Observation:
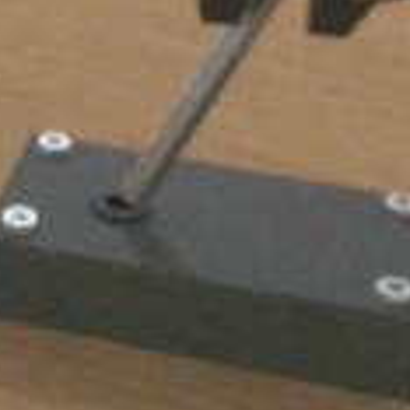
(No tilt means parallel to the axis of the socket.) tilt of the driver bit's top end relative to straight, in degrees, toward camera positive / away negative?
+3.5°

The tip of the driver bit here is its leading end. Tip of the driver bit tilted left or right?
Left

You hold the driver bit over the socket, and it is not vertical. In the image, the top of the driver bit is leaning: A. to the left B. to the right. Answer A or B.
B

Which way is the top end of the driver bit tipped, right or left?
It's tipped right.

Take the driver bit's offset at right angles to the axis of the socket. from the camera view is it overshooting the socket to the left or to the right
to the right

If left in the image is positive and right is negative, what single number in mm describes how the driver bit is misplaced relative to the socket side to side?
-1.7 mm

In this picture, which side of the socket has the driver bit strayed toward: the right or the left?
It has strayed toward the right.

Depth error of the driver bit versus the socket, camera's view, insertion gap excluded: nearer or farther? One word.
nearer

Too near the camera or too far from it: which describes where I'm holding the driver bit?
Too near the camera.
